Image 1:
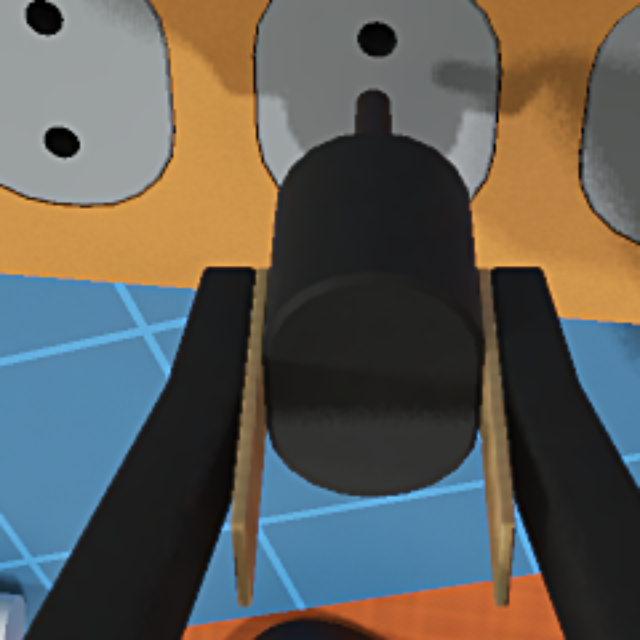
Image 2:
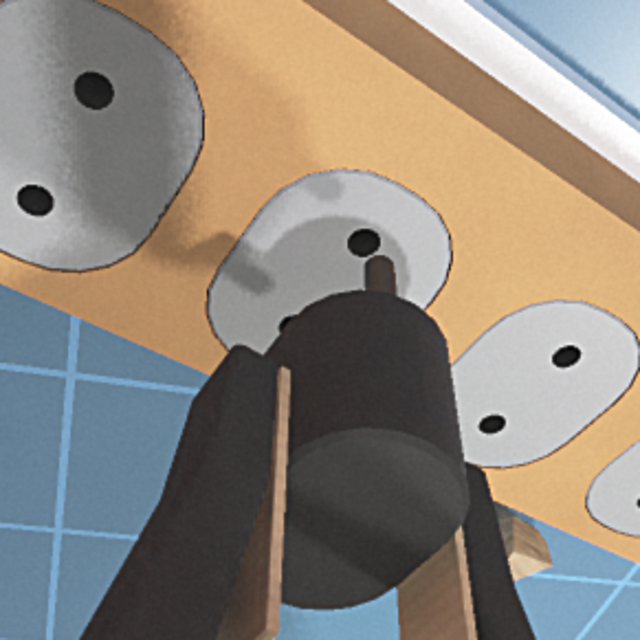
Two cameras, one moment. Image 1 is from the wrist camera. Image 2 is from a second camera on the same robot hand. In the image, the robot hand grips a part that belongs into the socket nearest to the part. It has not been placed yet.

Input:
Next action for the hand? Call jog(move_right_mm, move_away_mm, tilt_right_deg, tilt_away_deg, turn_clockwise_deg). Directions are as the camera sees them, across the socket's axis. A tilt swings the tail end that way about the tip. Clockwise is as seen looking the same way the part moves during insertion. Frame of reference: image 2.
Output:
jog(-1.4, 2.8, 4, 4, 1)
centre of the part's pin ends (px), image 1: (373, 167)
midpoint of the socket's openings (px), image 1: (375, 104)
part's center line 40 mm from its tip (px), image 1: (373, 375)
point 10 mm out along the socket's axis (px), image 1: (367, 144)
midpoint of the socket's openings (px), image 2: (327, 286)
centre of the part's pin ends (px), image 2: (340, 312)
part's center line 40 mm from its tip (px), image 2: (343, 510)
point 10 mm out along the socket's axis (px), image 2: (333, 327)
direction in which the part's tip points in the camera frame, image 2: [0.00, -0.70, 0.71]
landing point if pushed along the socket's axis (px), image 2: (335, 270)
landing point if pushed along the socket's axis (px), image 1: (381, 124)
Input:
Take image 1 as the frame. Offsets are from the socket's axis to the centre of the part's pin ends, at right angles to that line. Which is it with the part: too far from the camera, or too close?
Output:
Too far from the camera, 3 mm.
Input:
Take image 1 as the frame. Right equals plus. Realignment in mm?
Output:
-1 mm
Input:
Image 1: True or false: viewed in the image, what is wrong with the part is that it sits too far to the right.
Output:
True
